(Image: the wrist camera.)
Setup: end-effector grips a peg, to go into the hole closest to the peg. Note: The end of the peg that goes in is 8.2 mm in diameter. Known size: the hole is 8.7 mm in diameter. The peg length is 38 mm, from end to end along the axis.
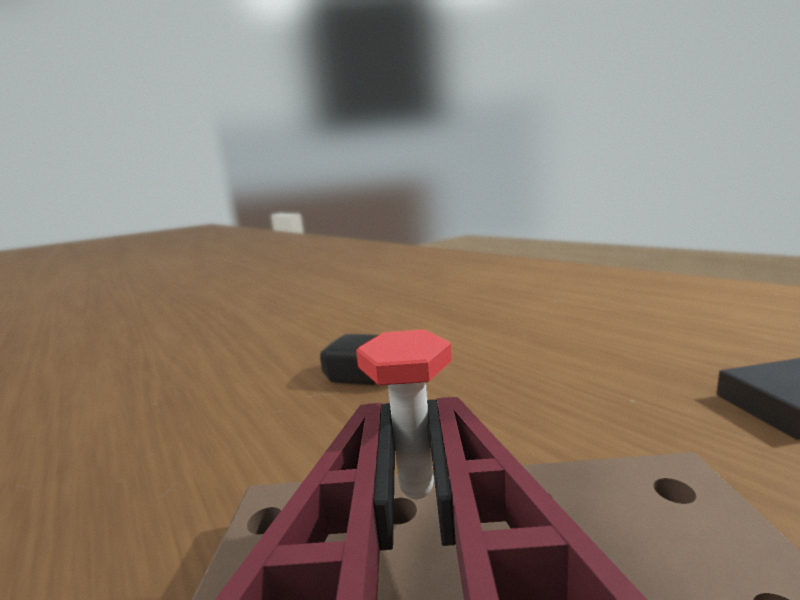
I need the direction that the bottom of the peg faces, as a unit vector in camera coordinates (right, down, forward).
[0.09, 0.96, 0.27]
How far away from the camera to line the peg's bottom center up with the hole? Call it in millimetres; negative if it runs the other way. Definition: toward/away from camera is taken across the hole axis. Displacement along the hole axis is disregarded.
2.0
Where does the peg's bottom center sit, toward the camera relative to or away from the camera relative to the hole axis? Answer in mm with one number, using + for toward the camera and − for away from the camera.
2.0
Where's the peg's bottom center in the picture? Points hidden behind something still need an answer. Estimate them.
[417, 494]
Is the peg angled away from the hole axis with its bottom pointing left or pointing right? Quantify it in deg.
0°
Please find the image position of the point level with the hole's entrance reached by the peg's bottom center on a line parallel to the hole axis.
[419, 514]
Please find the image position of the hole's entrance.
[399, 510]
